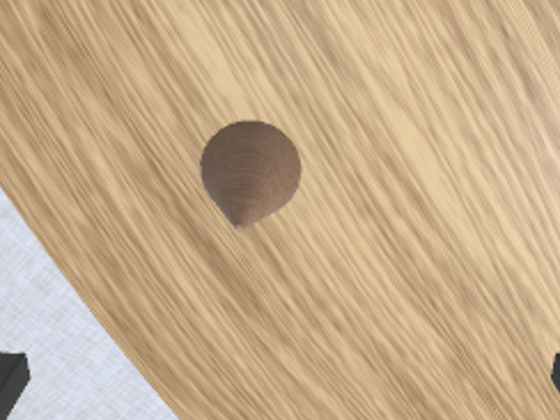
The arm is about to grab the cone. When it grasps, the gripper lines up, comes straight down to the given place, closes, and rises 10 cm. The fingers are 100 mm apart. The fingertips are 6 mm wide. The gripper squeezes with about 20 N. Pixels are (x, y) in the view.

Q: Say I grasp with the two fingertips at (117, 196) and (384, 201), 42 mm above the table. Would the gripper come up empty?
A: No
